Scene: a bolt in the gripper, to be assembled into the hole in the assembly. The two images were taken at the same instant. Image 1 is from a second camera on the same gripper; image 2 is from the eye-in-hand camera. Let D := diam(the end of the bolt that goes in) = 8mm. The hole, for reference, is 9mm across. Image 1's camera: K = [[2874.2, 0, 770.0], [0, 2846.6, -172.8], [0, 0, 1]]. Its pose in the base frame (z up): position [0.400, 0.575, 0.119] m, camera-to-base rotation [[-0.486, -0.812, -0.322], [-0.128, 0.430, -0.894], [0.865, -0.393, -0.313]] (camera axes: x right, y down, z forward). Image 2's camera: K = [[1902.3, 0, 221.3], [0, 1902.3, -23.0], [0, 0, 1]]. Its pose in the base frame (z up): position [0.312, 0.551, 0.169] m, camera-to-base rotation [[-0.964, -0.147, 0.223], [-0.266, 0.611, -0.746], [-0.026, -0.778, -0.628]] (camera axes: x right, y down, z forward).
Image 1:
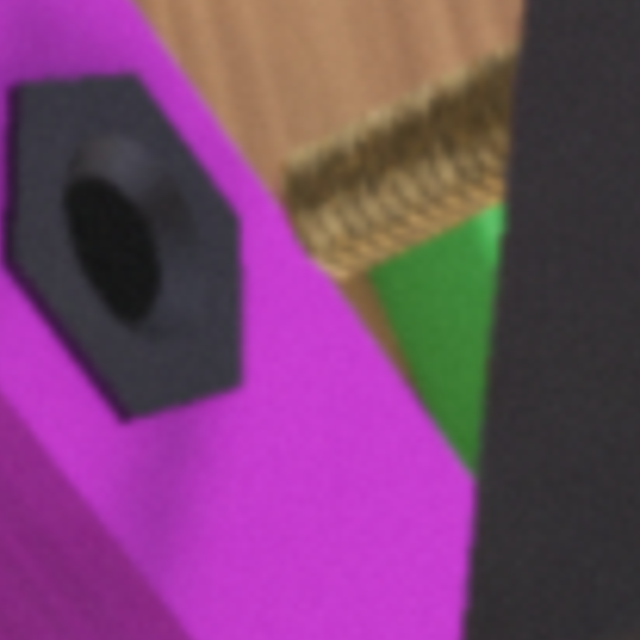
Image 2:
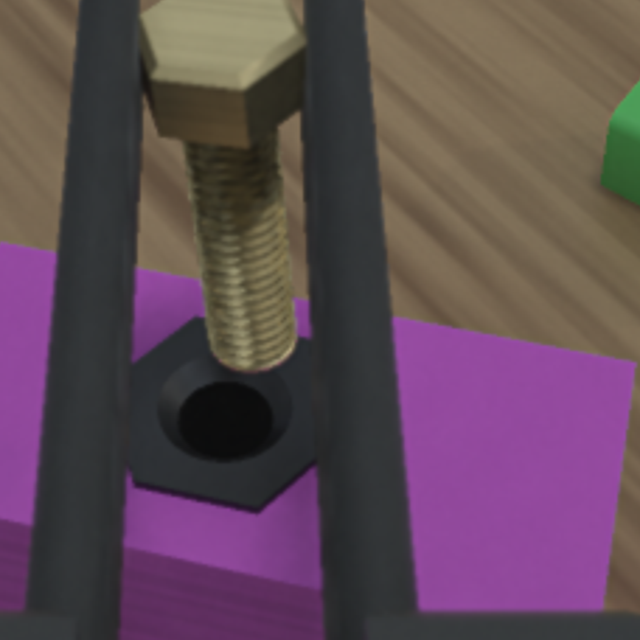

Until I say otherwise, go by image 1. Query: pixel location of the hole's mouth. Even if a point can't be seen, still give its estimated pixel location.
[136, 237]

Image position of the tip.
[319, 215]

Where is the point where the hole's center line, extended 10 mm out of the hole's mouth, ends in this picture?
[279, 175]

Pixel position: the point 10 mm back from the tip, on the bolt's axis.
[462, 143]

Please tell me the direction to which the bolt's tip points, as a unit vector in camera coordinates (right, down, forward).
[-0.83, 0.44, 0.33]

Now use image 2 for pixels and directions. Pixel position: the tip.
[253, 339]

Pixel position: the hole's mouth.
[224, 406]

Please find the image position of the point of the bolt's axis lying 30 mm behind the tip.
[224, 86]

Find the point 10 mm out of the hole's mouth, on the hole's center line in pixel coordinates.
[222, 335]

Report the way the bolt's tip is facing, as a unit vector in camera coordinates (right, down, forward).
[0.08, 0.79, 0.61]

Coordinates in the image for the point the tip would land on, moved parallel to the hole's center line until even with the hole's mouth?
[255, 417]

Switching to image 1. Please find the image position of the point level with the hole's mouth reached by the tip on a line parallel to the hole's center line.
[163, 281]

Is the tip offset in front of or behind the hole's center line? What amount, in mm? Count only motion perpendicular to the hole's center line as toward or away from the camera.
behind, 1 mm

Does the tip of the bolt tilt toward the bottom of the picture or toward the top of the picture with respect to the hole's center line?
down
